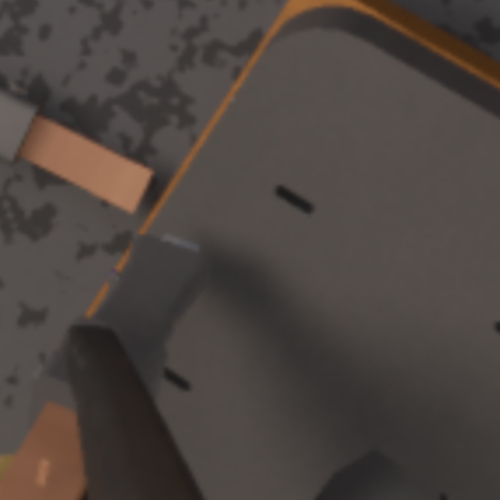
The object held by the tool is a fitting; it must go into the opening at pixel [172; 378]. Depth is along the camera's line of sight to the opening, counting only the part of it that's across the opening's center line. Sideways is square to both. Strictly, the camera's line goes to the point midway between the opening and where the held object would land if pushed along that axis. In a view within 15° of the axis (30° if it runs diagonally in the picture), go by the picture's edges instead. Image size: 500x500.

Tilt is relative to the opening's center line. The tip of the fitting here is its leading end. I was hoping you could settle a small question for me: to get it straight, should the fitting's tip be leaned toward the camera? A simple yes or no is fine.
No

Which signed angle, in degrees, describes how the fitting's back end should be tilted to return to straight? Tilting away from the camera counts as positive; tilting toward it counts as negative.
-15°

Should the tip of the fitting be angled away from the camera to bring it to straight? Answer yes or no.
yes

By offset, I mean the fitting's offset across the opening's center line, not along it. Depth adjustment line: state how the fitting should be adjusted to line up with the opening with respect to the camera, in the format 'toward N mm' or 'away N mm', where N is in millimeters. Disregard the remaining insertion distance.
away 17.8 mm

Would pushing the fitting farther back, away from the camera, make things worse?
No

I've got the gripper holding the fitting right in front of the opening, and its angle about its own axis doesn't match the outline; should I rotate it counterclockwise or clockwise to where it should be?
Rotate it 17° clockwise.

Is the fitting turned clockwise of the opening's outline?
No.

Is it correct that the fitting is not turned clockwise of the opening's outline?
Yes
